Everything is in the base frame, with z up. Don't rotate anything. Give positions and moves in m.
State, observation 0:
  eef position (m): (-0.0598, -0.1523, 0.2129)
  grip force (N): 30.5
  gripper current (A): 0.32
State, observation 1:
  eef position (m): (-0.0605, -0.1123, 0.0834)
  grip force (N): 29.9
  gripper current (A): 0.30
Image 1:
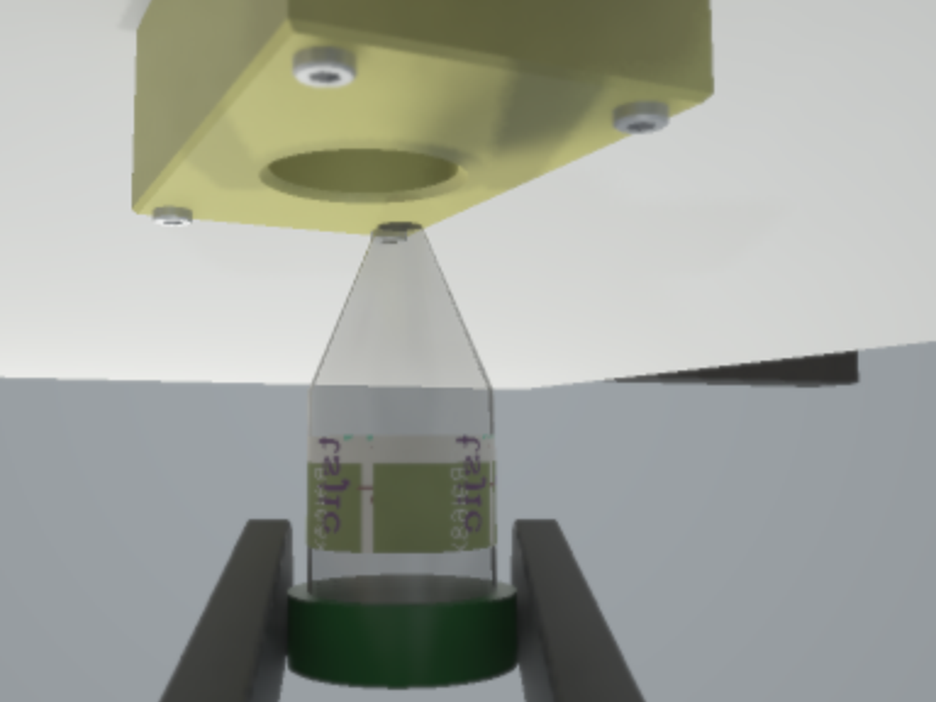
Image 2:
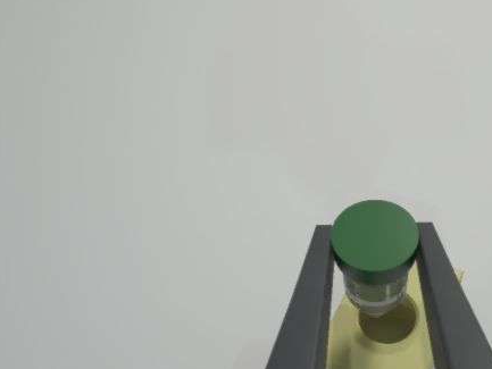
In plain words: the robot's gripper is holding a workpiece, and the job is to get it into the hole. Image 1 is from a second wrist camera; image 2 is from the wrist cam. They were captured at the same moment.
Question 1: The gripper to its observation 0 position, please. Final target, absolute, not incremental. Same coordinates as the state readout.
(-0.0598, -0.1523, 0.2129)
